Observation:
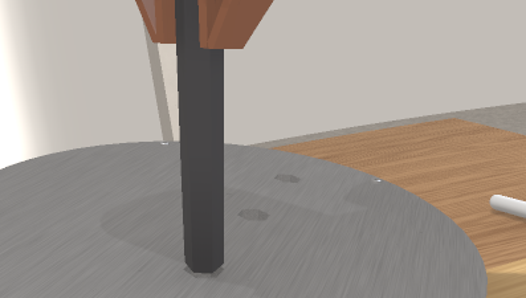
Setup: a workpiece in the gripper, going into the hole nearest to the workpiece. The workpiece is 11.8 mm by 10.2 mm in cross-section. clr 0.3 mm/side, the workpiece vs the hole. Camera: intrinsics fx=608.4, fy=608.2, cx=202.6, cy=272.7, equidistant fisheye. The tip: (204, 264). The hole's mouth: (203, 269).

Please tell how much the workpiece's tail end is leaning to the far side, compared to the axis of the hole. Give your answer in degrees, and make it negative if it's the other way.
-8
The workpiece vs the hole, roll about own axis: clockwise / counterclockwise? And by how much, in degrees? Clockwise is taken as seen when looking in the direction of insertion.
Clockwise, 13°
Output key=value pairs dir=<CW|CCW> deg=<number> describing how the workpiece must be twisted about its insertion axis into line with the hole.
dir=CCW deg=13
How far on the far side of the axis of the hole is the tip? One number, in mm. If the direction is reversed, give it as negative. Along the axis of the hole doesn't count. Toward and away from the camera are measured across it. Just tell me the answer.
-1
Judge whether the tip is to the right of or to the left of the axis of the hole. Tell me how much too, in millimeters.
0 mm
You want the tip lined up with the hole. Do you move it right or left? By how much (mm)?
0 mm
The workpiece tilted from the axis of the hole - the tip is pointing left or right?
Right
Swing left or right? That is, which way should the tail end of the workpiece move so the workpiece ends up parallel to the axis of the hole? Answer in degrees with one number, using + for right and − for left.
4
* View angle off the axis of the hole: 63°
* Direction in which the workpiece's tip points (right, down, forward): [0.02, 0.81, 0.58]
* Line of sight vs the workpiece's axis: 55°
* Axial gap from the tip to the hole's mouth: 2 mm
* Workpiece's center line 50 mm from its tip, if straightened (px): (214, 98)
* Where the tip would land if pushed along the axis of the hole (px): (204, 270)
